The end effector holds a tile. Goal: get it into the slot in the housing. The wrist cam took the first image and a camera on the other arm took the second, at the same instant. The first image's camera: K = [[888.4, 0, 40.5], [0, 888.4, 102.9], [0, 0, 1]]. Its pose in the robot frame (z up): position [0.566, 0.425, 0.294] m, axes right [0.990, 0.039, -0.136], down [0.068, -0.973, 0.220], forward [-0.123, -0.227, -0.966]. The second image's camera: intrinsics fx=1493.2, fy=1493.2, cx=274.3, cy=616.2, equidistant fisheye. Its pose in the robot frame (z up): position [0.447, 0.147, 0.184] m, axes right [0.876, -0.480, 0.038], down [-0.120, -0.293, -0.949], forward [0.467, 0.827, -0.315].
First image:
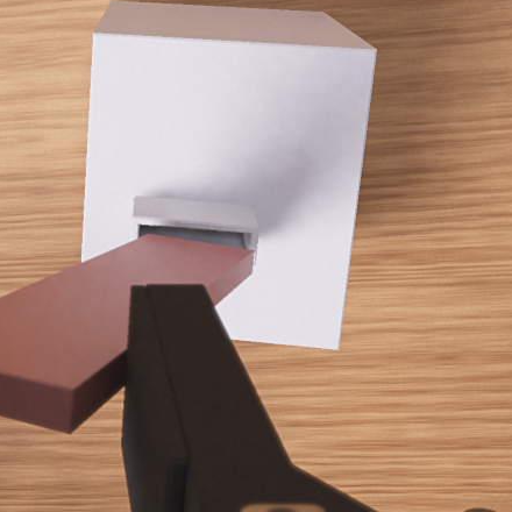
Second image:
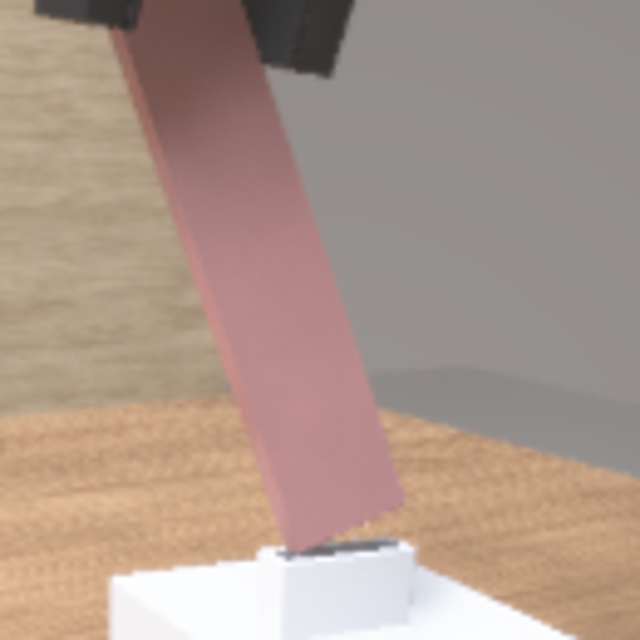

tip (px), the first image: (199, 253)
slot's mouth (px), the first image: (193, 241)
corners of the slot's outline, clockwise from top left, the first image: (139, 224), (251, 234), (248, 259), (137, 249)
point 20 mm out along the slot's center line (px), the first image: (196, 281)
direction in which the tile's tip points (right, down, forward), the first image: [0.41, 0.01, 0.91]
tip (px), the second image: (347, 528)
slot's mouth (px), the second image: (338, 548)
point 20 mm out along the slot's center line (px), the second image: (344, 433)
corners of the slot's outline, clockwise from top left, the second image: (270, 551), (386, 538), (404, 546), (286, 560)
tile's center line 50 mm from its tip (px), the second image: (254, 247)
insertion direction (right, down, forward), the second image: [-0.04, 0.95, 0.31]
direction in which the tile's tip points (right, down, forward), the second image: [0.32, 0.91, 0.27]
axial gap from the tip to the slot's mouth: 4 mm
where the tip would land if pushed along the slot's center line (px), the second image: (346, 549)
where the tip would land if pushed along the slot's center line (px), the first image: (198, 246)

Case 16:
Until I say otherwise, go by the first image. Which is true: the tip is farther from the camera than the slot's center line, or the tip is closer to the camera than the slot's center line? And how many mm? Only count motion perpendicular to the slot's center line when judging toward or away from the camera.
farther, 1 mm

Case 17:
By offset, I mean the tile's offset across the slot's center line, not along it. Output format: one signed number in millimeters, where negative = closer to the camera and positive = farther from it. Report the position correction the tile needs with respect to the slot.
-1

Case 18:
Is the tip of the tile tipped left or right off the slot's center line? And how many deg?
right, 15 degrees

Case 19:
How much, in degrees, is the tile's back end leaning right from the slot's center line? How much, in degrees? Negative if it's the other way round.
-15

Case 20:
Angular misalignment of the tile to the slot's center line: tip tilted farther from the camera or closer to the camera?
farther

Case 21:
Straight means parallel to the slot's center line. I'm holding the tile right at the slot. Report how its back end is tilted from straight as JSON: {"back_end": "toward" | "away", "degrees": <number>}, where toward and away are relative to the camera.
{"back_end": "toward", "degrees": 15}

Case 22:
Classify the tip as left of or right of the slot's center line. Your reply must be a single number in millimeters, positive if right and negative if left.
1

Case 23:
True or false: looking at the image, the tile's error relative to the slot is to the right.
True

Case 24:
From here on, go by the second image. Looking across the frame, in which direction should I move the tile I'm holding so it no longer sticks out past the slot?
To the left.

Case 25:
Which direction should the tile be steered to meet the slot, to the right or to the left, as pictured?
It should be steered to the left.
